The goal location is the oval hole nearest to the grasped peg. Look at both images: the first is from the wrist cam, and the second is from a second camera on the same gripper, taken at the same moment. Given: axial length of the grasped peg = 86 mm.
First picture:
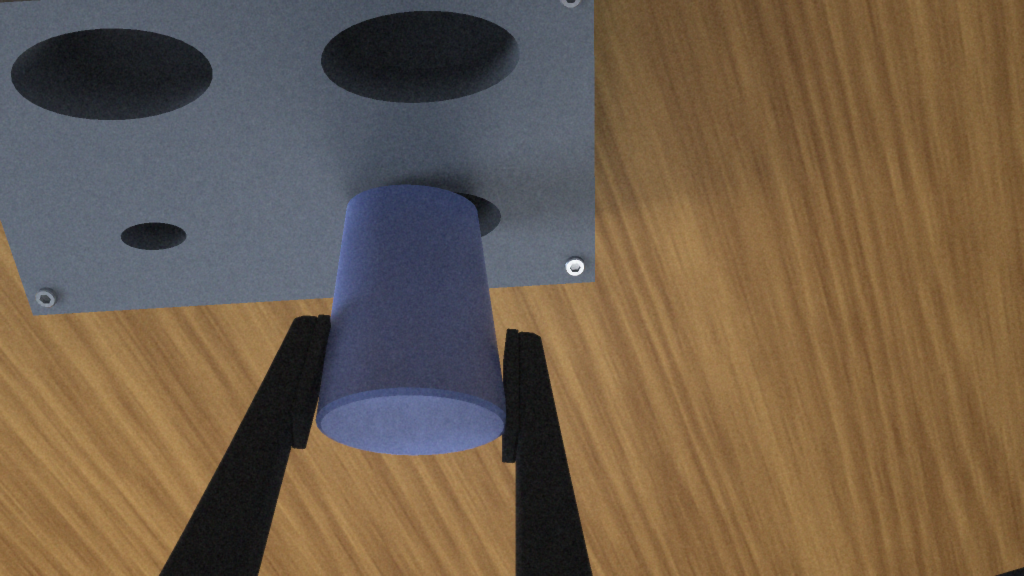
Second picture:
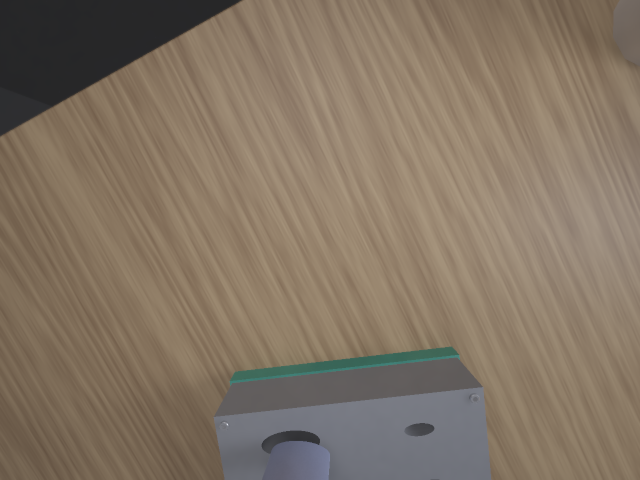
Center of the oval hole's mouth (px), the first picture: x=436, y=219
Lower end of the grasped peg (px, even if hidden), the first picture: x=412, y=210
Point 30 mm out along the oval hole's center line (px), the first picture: x=431, y=271
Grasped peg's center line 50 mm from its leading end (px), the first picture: x=413, y=313
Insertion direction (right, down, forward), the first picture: [-0.04, -0.46, 0.88]
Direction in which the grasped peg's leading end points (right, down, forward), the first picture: [-0.10, -0.50, 0.86]
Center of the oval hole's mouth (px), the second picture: x=290, y=443
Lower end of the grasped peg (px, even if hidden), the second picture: x=300, y=452
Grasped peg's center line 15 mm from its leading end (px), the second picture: x=296, y=473
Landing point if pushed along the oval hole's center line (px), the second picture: x=301, y=449
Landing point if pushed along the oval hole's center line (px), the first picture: x=413, y=206
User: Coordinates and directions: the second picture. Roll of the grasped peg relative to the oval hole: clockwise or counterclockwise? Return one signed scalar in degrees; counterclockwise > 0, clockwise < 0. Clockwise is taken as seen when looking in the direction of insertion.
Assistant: -8.2
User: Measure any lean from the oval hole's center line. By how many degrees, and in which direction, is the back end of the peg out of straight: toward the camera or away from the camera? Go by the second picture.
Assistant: 1.8°, toward the camera
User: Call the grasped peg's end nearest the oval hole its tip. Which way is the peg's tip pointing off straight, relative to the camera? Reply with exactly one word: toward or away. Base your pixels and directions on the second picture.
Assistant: away
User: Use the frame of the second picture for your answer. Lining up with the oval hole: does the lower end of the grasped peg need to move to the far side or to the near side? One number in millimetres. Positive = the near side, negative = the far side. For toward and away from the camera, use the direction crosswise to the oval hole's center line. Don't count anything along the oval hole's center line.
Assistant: +3
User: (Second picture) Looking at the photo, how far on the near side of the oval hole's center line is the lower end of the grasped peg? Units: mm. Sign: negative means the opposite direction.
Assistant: -3
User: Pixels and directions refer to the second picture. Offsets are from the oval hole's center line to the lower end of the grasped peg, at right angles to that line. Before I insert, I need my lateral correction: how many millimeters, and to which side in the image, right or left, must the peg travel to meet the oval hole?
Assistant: 6 mm, left
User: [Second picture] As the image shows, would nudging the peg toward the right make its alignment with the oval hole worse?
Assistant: Yes
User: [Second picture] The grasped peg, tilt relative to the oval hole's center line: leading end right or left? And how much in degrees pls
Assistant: Right, 3.8 degrees
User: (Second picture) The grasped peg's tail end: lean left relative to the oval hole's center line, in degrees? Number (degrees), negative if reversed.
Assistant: +3.8
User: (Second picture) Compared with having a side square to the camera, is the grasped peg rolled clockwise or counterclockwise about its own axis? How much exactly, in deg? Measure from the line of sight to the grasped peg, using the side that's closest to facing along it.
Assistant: Counterclockwise, 10.4 degrees
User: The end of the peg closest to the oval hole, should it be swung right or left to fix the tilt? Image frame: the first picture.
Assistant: It should be swung right.
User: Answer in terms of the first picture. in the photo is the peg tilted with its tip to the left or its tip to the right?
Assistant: left
